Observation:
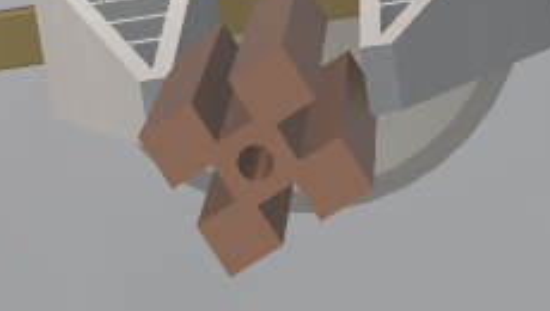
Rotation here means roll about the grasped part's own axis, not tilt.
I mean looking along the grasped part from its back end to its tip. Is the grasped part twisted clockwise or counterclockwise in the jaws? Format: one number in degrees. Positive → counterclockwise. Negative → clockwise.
-24
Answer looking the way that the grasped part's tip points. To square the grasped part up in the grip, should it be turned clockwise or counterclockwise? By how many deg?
counterclockwise, 24°
